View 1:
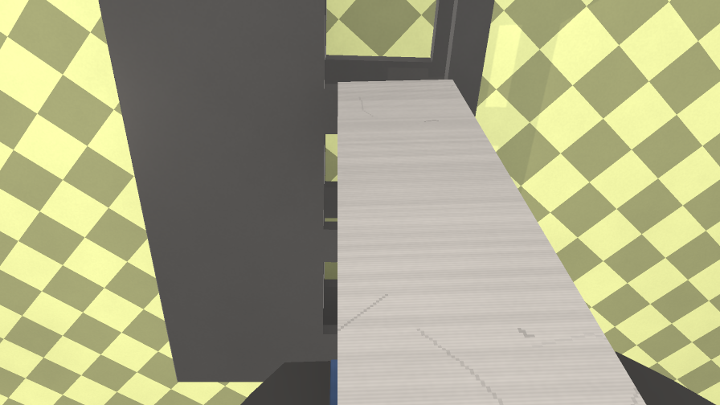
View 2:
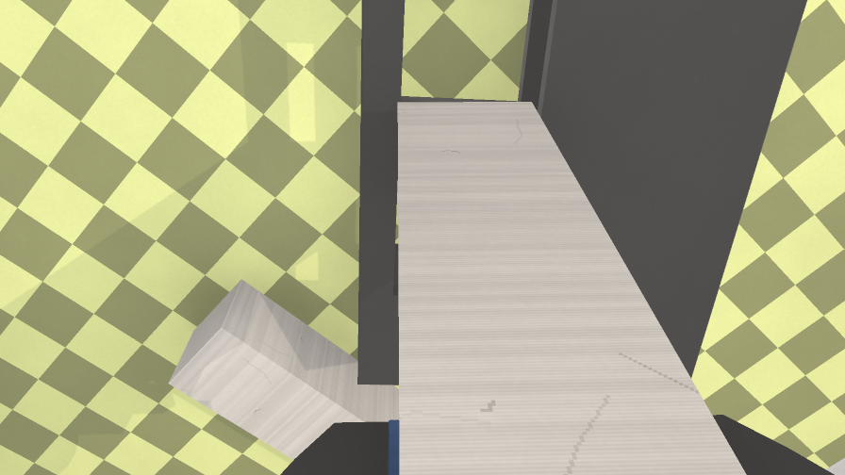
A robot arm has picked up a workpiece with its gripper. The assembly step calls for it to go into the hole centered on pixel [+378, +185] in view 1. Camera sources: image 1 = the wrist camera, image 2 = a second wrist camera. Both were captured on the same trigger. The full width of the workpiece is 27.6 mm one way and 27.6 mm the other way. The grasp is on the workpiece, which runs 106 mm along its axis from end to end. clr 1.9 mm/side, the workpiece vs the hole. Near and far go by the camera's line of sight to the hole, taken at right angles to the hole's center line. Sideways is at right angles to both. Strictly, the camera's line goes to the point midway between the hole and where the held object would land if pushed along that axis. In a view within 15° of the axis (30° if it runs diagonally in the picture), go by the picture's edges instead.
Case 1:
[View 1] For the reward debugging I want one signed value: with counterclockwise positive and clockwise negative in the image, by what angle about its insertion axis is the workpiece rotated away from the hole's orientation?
3°

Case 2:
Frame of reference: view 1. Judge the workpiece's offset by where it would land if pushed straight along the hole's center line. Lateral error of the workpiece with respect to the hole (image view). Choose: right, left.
Right

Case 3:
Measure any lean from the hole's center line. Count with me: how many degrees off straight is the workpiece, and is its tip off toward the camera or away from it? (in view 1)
3 degrees, away from the camera.

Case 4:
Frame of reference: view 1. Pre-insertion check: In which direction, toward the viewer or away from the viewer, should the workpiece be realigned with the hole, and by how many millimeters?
Away from the viewer, 19 mm
